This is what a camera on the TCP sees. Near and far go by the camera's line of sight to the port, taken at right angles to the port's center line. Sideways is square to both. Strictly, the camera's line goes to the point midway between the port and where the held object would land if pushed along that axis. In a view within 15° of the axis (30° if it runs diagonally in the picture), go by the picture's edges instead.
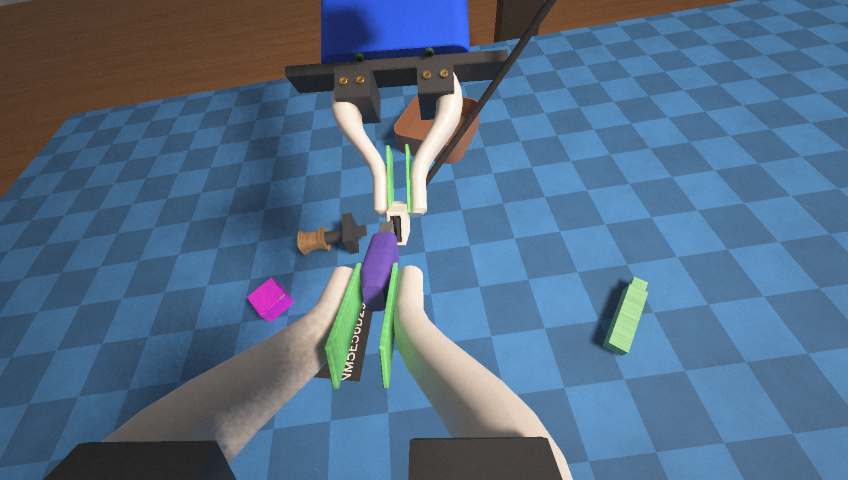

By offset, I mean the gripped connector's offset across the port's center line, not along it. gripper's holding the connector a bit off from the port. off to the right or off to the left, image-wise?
to the left
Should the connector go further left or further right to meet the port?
right
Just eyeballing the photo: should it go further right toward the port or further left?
It should go further right.
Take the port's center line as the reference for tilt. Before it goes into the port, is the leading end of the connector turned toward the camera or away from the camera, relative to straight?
toward
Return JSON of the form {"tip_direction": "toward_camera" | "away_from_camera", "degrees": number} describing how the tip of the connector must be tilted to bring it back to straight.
{"tip_direction": "away_from_camera", "degrees": 5}
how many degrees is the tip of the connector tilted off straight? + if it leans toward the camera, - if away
+5°
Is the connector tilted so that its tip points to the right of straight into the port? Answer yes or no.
no
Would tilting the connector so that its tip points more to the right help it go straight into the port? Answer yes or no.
yes
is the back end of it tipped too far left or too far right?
right
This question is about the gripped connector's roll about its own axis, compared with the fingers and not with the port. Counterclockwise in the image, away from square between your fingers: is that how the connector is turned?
Yes
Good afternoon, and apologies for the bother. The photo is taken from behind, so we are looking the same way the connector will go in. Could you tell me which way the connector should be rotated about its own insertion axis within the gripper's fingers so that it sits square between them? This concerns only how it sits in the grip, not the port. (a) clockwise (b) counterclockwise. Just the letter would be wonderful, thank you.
a
